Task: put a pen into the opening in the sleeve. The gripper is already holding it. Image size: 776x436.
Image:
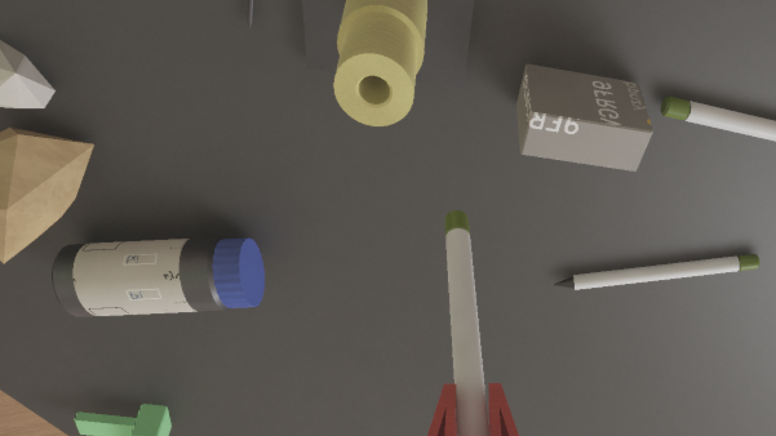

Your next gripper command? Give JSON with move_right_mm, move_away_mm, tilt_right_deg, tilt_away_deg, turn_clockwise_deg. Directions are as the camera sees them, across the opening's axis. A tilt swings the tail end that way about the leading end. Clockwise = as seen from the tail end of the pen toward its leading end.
{"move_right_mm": -27.9, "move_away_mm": -34.0, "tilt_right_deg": -3, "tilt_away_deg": 3, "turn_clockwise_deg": 0}
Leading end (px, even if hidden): [456, 217]
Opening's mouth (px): [374, 91]
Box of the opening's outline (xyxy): [358, 76, 389, 105]
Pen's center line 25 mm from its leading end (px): [460, 269]
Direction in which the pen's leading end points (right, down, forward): [-0.09, -0.75, 0.66]
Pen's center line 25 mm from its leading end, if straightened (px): [455, 271]
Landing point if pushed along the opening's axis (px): [456, 194]
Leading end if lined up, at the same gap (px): [370, 114]
